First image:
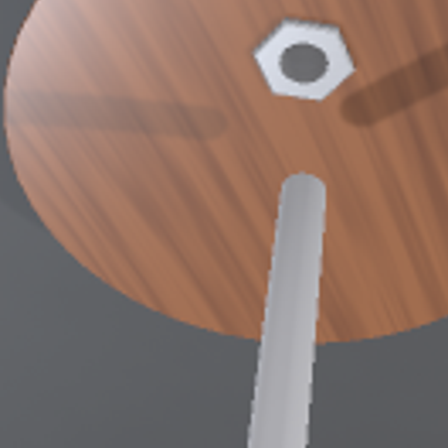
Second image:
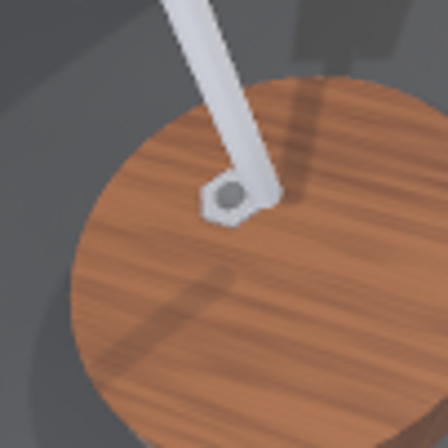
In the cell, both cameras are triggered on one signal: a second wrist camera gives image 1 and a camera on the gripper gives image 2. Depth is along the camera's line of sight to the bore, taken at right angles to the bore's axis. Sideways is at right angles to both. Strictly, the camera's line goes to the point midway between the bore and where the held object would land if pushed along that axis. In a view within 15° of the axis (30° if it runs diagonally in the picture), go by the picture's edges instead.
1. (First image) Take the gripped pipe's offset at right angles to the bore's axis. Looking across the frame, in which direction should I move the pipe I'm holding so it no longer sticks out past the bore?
To the left.

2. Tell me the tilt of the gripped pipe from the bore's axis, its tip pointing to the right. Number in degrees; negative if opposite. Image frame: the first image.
1
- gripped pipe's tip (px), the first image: (303, 191)
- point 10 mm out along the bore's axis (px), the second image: (218, 167)
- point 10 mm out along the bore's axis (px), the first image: (300, 101)
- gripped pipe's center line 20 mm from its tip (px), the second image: (237, 129)
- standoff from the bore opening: 12.1 mm
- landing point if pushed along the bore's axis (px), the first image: (307, 141)
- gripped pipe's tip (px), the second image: (265, 194)
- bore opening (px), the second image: (230, 195)
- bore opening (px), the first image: (303, 63)

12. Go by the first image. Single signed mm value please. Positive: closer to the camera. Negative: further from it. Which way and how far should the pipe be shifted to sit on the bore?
13.7

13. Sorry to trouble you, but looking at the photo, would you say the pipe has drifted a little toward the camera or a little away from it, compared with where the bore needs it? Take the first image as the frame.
away
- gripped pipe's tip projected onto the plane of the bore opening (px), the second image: (278, 229)
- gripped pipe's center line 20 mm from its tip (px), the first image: (293, 287)

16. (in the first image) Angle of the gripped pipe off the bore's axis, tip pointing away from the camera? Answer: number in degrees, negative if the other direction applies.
2

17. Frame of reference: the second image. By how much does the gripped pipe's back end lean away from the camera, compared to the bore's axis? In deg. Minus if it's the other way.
1
